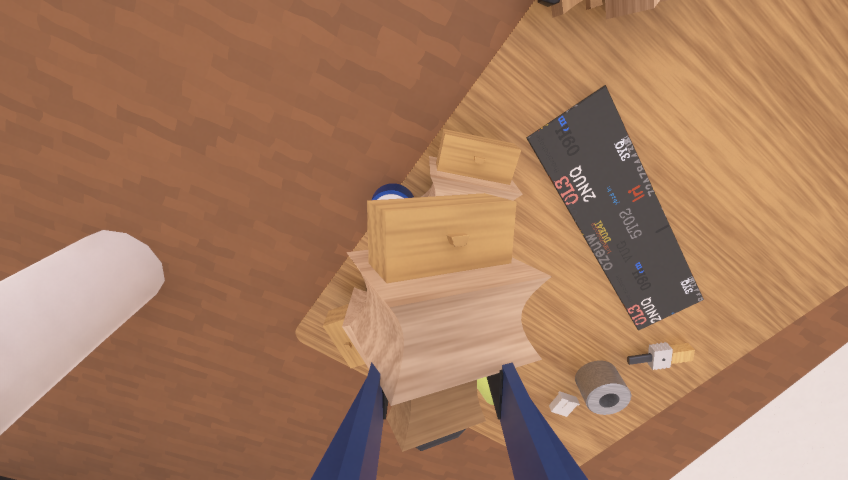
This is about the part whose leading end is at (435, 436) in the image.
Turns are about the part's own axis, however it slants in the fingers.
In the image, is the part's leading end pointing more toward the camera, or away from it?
away

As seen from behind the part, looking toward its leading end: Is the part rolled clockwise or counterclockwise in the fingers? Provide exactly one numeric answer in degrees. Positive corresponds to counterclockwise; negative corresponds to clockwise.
24

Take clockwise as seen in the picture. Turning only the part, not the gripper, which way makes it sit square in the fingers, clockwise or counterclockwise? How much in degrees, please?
clockwise, 24°
